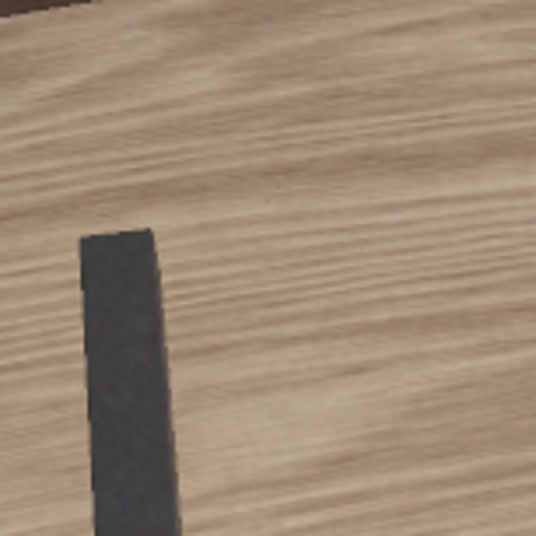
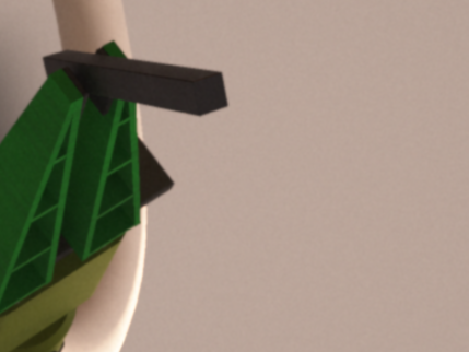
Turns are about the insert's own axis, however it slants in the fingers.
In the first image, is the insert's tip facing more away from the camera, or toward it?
away

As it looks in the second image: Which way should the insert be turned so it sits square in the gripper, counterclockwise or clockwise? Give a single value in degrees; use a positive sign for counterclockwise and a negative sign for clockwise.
11
